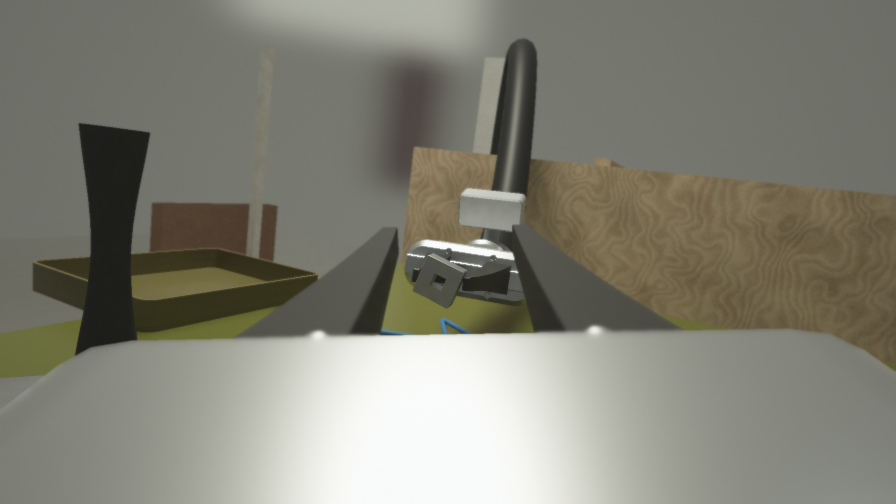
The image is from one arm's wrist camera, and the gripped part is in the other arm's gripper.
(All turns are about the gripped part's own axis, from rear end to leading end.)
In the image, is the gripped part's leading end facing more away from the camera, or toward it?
toward
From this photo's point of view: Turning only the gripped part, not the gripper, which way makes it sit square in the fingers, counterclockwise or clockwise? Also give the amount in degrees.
counterclockwise, 17.2 degrees
